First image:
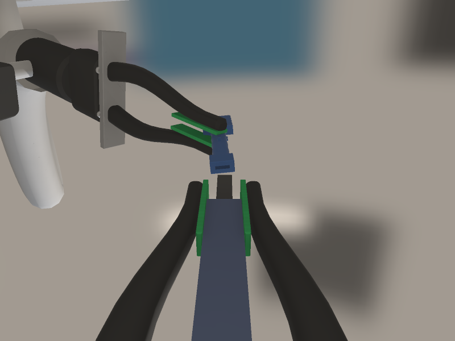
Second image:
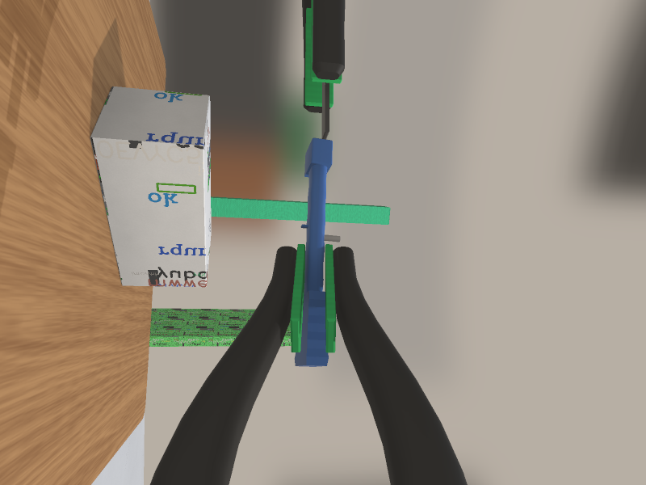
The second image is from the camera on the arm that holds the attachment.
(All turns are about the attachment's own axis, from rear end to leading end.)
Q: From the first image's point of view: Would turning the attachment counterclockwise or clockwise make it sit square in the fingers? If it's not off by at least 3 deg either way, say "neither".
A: clockwise

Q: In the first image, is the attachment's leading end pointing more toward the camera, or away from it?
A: toward

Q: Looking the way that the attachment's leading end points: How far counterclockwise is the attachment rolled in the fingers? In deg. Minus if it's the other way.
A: -13

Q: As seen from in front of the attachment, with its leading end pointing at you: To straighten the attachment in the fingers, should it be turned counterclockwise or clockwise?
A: clockwise
